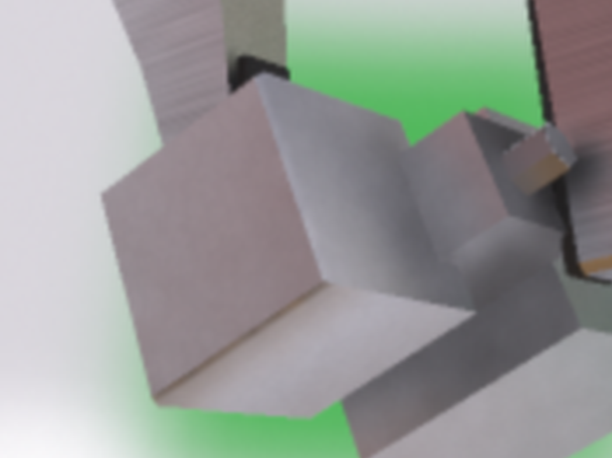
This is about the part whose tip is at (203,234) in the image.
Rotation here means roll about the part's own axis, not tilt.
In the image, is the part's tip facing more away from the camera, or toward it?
toward

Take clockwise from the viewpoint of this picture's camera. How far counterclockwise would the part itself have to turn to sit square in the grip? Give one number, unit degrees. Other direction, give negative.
-18.0
